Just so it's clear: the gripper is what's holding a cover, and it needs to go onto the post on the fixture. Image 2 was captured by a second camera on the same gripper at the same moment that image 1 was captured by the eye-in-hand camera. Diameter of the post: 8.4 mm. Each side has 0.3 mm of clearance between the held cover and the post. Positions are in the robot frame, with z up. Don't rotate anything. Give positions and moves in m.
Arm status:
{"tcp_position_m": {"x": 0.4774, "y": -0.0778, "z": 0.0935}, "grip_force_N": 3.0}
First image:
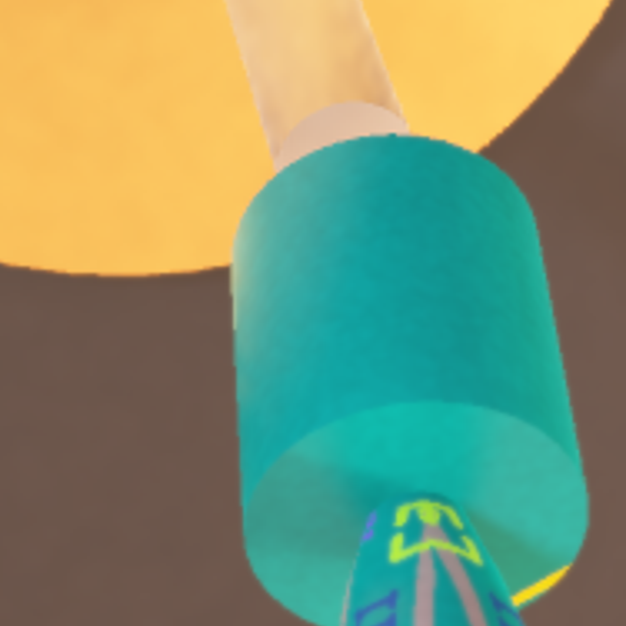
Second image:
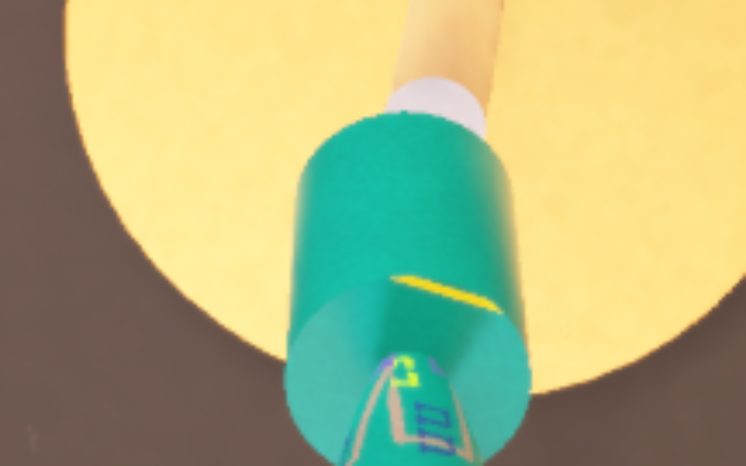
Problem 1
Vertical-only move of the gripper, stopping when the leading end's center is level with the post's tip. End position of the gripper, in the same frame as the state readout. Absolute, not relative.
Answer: {"x": 0.4774, "y": -0.0778, "z": 0.0818}
